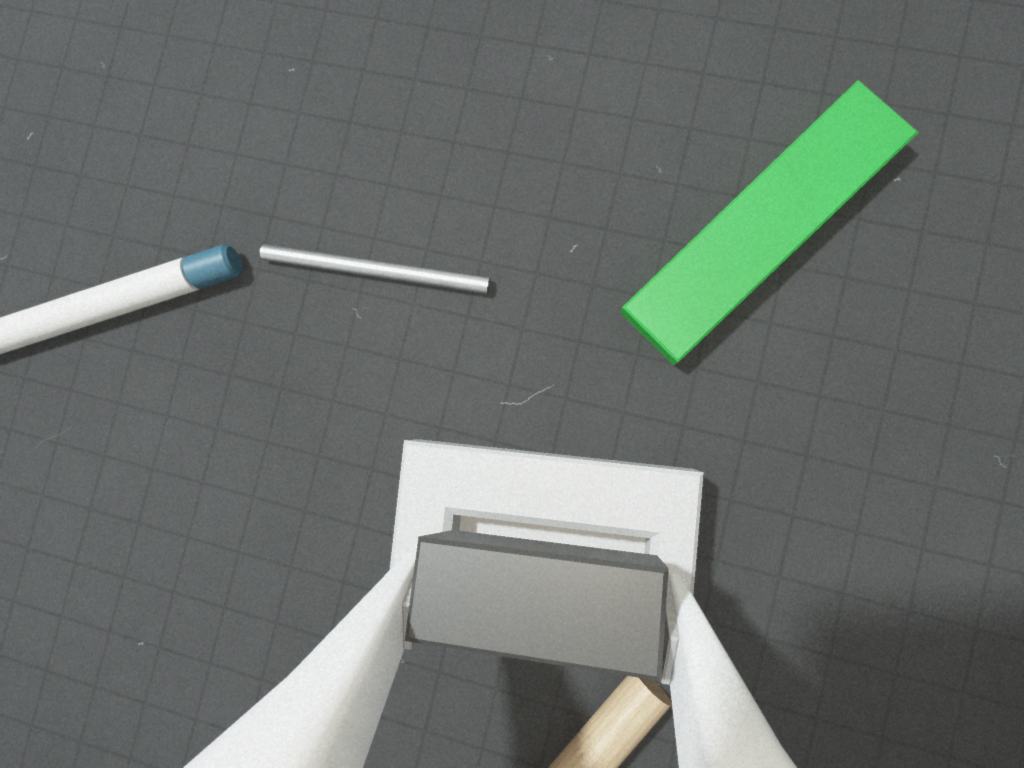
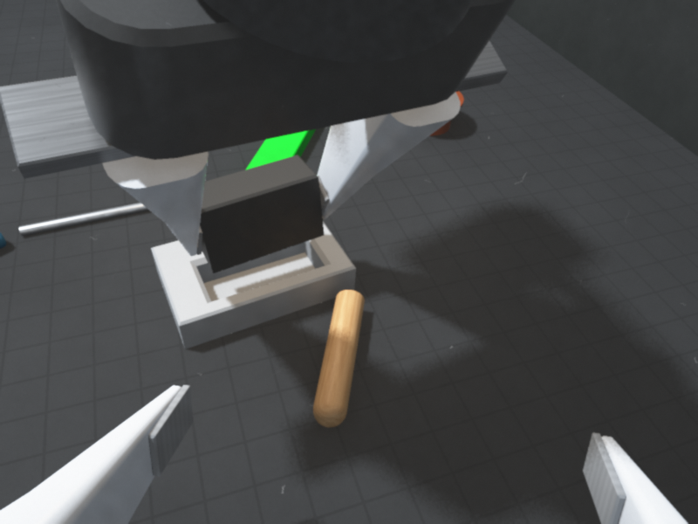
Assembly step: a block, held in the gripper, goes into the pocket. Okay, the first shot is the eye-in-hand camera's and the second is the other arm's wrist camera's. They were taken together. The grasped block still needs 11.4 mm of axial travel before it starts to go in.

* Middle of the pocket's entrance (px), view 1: (545, 572)
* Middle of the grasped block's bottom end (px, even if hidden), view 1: (548, 584)
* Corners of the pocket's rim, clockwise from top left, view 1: (451, 515), (651, 539), (643, 631), (442, 603)
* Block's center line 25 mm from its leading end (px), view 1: (536, 601)
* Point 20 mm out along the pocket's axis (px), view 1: (540, 593)
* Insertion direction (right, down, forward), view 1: [0.11, 0.07, 0.99]
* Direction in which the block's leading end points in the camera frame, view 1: [0.15, 0.18, 0.97]
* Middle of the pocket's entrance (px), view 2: (260, 262)
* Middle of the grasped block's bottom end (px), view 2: (262, 242)
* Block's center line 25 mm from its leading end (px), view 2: (252, 191)
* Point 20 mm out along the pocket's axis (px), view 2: (257, 227)
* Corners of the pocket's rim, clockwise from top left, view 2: (195, 262), (304, 231), (325, 262), (210, 298)
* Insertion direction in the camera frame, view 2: [-0.05, 0.72, 0.69]
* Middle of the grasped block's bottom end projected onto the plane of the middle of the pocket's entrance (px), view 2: (264, 262)
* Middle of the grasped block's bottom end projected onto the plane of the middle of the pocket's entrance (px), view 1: (551, 573)
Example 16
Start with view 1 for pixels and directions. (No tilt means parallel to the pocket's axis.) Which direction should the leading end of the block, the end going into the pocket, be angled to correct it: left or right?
left
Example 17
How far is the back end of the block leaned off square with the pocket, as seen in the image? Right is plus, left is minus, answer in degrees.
-2°
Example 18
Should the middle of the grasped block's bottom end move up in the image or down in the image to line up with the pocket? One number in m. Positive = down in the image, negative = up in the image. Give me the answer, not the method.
-0.0003
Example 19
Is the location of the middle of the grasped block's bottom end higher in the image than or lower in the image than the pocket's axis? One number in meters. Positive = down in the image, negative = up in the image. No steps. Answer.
0.0003
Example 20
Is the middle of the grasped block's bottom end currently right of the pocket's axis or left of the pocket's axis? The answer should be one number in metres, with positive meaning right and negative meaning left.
0.0014
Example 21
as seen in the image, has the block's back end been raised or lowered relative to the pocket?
it's been raised.
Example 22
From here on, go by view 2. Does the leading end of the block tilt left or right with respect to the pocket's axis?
Right
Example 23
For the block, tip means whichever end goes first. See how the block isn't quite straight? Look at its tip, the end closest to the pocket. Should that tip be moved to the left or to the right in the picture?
Left
